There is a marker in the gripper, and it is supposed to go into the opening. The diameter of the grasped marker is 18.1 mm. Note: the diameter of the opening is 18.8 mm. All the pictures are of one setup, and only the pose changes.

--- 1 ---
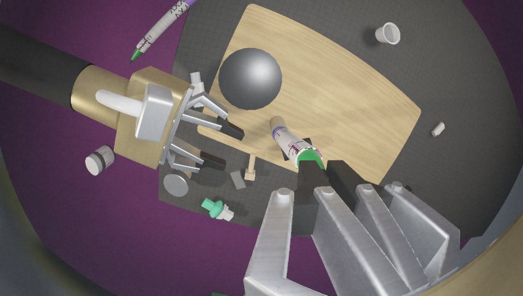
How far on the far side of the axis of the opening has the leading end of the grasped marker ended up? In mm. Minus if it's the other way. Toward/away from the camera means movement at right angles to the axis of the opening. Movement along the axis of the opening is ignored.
-1.8
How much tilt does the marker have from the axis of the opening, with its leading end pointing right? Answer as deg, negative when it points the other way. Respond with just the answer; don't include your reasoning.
-6.3
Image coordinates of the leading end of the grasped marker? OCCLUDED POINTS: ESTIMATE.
(281, 134)
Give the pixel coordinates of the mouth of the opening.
(280, 133)

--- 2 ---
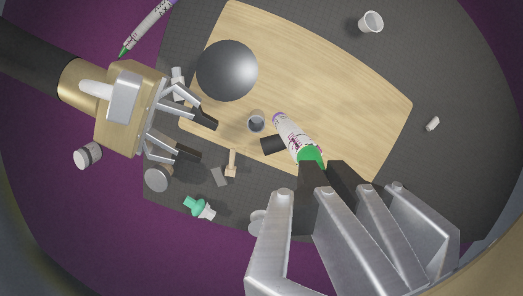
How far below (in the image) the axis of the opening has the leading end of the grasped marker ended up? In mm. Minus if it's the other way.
-6.5
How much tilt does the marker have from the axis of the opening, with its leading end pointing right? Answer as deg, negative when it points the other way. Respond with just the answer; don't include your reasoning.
-4.2
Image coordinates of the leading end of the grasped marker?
(279, 119)
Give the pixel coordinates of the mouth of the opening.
(256, 124)
